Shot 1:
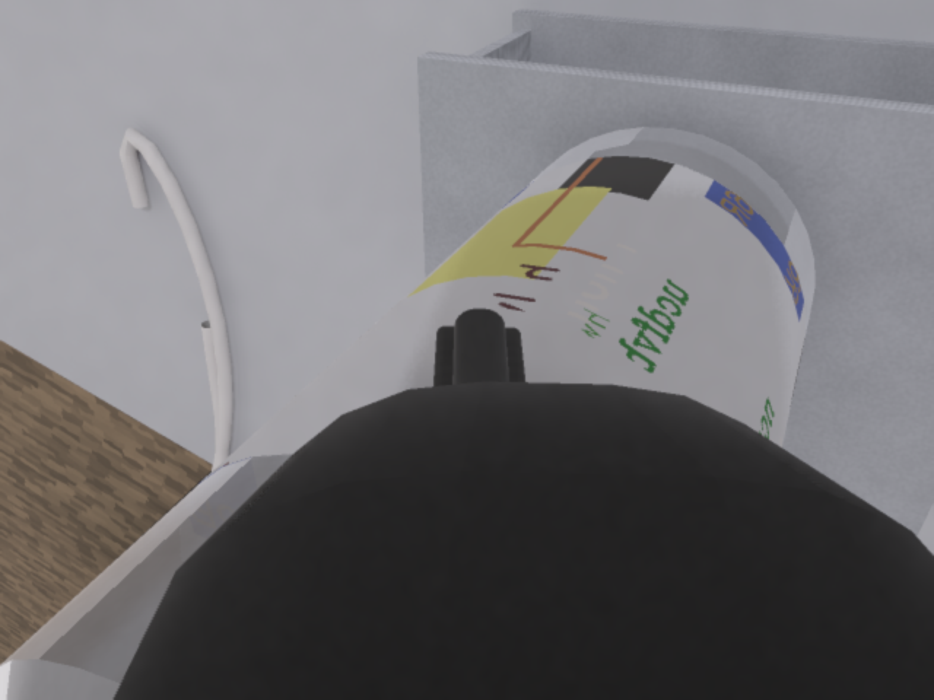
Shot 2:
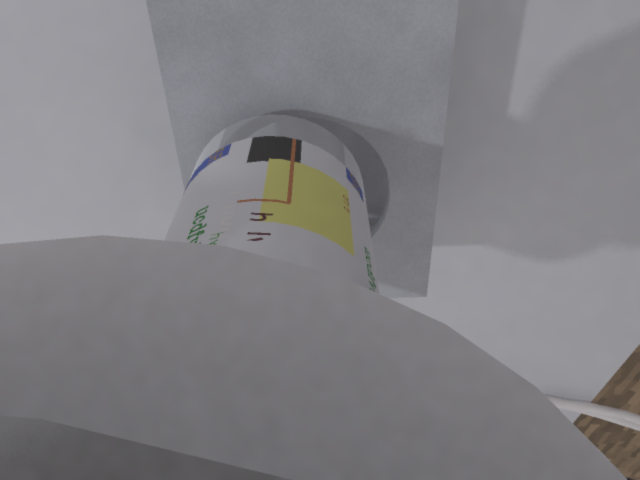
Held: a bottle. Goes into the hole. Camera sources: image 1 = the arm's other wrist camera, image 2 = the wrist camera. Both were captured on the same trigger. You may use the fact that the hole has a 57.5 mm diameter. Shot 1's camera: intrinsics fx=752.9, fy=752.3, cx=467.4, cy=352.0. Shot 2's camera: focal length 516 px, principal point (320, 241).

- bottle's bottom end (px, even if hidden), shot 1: (653, 272)
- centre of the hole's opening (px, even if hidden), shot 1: (627, 294)
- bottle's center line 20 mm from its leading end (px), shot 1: (622, 324)
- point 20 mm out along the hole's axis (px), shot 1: (599, 344)
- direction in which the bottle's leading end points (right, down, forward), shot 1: [0.44, -0.51, 0.74]
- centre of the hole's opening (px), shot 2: (306, 197)
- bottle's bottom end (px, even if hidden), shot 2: (278, 192)
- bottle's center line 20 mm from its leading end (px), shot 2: (274, 226)
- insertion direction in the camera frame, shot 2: [0.00, -0.56, 0.83]
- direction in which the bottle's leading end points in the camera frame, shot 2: [-0.01, -0.58, 0.81]
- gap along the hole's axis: 5.5 mm
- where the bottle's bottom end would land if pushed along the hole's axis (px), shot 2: (279, 184)
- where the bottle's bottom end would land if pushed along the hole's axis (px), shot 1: (659, 260)

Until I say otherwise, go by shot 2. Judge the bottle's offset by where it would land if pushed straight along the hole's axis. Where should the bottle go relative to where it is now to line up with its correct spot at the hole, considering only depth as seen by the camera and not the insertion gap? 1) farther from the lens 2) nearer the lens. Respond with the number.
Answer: 1

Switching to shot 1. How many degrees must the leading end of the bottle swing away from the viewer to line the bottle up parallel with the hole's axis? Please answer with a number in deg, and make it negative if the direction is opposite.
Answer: +1

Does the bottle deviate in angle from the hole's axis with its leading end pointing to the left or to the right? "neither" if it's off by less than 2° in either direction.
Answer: neither
